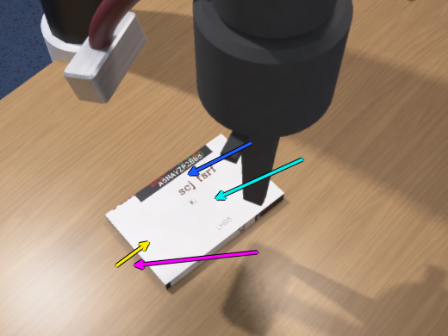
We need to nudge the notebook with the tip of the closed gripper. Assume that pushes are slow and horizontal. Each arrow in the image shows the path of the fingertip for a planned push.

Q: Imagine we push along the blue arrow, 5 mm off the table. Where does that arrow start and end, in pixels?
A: From (250, 143) to (189, 173)

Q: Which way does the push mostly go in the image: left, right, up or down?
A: left

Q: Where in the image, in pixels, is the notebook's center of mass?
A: (195, 207)

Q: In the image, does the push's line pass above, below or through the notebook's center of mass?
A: Above it

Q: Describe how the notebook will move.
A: It slides, and turns counterclockwise by about 25° (seen from above).
